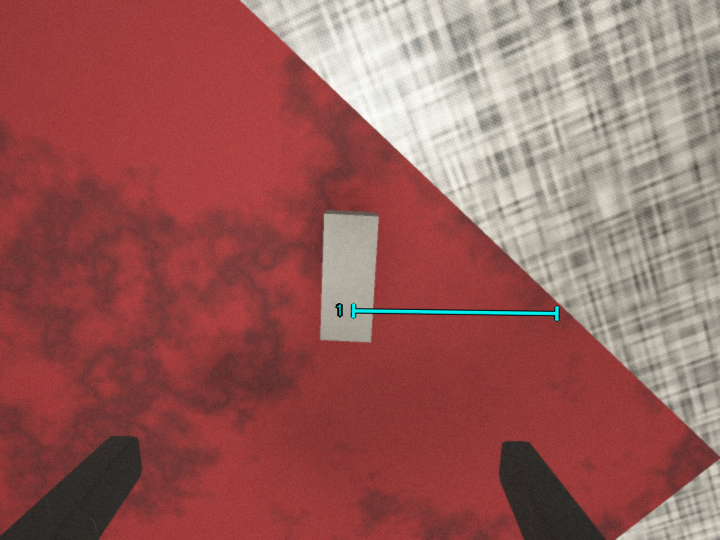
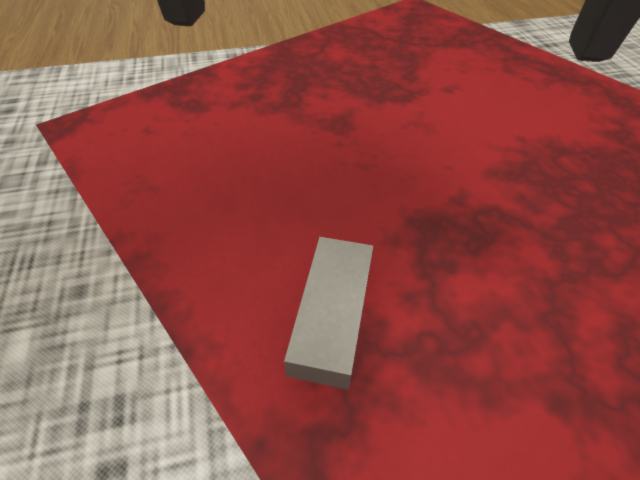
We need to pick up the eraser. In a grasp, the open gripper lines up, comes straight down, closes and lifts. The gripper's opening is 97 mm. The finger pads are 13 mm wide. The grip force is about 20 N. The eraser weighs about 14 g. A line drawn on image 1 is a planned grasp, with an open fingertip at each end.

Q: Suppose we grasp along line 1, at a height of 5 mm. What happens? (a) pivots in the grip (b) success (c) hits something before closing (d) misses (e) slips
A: c
